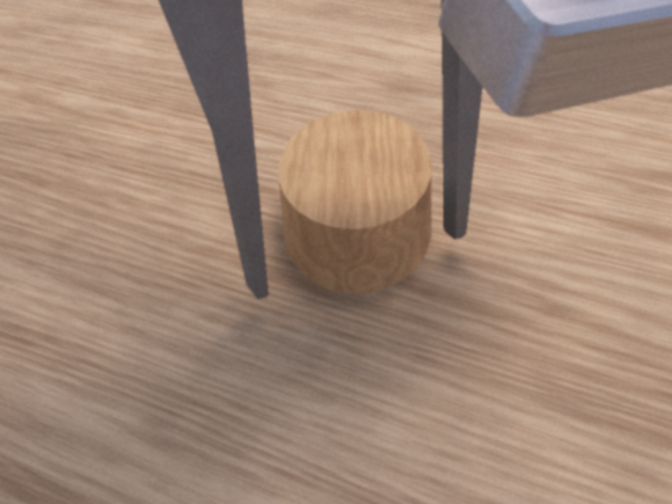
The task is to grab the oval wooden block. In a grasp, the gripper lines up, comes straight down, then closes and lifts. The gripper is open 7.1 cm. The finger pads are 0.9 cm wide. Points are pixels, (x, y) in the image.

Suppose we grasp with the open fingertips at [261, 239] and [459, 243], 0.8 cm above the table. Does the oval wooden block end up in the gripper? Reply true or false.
true
